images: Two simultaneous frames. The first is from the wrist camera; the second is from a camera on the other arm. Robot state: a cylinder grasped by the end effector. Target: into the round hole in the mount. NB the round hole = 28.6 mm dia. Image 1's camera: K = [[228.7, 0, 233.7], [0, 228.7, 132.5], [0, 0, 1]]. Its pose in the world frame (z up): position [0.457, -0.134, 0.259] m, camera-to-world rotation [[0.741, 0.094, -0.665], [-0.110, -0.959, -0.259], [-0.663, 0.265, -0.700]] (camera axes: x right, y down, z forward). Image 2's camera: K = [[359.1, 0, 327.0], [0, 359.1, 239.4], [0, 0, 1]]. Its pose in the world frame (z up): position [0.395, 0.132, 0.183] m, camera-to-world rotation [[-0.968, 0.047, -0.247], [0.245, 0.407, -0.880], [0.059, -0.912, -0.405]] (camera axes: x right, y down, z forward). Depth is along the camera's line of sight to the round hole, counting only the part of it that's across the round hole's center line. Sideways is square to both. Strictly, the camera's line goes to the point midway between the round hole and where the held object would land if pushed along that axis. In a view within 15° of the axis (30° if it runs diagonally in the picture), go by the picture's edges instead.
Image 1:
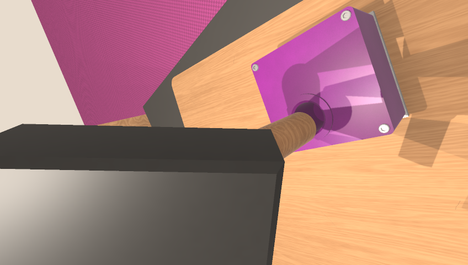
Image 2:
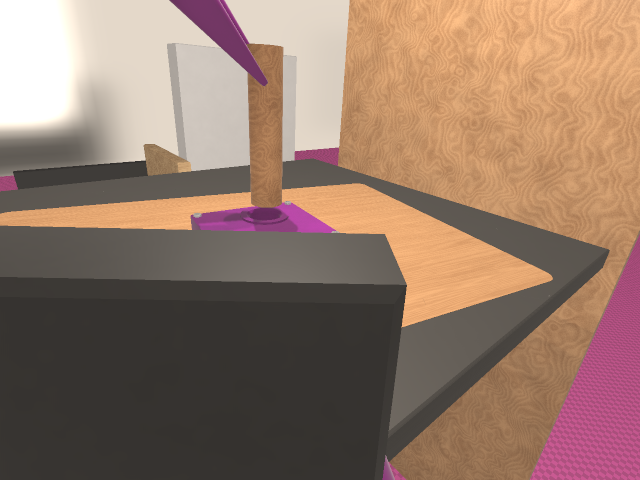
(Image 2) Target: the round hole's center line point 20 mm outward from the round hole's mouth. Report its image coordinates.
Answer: [264, 192]
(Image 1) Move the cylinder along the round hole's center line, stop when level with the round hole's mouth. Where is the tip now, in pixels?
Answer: [305, 125]
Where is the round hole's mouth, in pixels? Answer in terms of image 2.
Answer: [264, 213]
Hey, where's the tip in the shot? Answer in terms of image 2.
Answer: [266, 202]
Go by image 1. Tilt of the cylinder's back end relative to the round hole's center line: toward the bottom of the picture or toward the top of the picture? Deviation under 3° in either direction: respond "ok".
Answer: ok
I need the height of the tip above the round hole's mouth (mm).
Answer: 9 mm
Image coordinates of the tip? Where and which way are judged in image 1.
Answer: [300, 127]
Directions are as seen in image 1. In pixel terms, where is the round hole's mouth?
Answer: [307, 118]
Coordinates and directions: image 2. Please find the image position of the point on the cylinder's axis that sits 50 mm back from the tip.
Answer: [266, 147]
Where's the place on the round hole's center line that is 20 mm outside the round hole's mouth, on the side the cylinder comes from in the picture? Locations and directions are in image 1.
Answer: [296, 123]
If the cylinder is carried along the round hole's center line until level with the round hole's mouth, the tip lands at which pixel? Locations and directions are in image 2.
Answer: [266, 211]
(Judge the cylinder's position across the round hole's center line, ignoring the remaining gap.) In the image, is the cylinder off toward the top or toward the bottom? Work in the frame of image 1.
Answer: Bottom
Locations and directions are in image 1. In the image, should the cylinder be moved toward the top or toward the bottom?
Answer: Top
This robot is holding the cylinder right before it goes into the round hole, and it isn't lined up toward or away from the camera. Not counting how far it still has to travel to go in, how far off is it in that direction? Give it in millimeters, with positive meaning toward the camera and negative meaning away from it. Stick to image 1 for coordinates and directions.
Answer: -5 mm
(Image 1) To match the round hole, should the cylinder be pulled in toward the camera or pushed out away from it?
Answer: Pulled in
